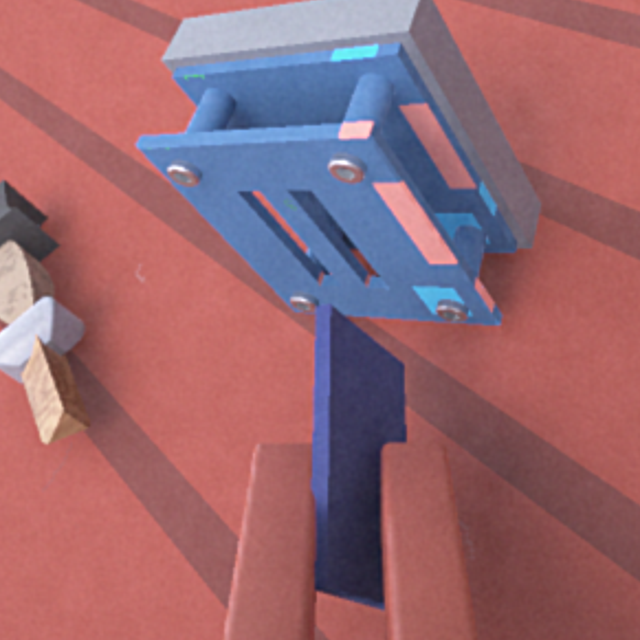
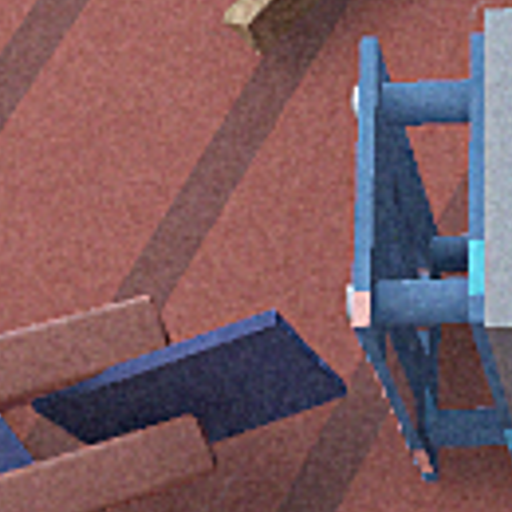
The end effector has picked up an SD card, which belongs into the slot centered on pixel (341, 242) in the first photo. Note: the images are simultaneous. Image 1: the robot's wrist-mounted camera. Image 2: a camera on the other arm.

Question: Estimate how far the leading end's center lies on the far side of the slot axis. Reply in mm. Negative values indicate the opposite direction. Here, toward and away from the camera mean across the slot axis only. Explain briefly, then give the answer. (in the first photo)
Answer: The first photo: leading end at x=362, y=335, slot at x=341, y=242
The second photo: leading end at x=313, y=354, slot at x=394, y=298
Let g be the gap along the axis, d the offset away from the first photo's camera, and s the offset to the right in the first photo
s ≈ 6.9 mm
In the first photo it looks 11.0 mm out along the axis: 0.9 g + 0.45 d - 0.01 s = 11.0
In the second photo it looks 10.6 mm out along the axis: 0.99 g - 0.17 d - 0.02 s = 10.6
Solving: g = 11.2 mm, d = 2.2 mm
So: 2.2
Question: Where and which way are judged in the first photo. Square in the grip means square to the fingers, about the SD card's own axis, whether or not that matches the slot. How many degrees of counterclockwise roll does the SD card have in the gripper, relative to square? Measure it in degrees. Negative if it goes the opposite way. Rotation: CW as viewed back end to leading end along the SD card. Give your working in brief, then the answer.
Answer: Across its leading end, its midline runs from x=356, y=337 to x=369, y=334
Square in the fingers, that would run from x=355, y=335 to x=370, y=335
So it's rolled about 26° counterclockwise
So: 26
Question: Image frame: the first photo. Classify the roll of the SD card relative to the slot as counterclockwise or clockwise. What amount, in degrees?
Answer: 2° clockwise
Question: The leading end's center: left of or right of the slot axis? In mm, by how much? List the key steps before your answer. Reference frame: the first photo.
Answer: Leading end at x=362, y=335, slot at x=341, y=242
Gap along the axis ≈ 11.3 mm
Pushed straight in, it lands at x=384, y=264
Its miss has a component of 48.1 px right
Scale that way ≈ 7.0 px/mm
Offset = 48.1 / 7.0 = 6.9 mm
So: 6.9 mm right
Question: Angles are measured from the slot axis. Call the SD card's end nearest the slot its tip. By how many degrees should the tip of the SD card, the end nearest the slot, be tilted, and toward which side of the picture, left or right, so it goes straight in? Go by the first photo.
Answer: 17° to the right
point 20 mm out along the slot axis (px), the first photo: x=295, y=374
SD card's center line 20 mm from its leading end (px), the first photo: x=364, y=492
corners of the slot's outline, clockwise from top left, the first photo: x=287, y=190, x=311, y=189, x=389, y=288, x=367, y=287
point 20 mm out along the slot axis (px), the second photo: x=234, y=305
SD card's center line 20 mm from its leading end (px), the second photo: x=168, y=406
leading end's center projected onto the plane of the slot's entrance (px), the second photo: x=402, y=350
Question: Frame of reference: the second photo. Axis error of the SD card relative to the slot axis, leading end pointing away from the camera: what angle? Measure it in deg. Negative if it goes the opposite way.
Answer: -1
